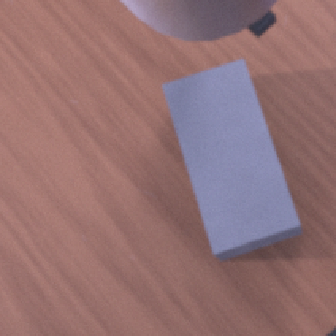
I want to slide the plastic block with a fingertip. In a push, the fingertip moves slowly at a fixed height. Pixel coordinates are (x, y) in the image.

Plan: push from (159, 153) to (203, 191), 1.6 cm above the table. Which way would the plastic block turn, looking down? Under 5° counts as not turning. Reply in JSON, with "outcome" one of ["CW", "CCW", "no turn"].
{"outcome": "CCW"}
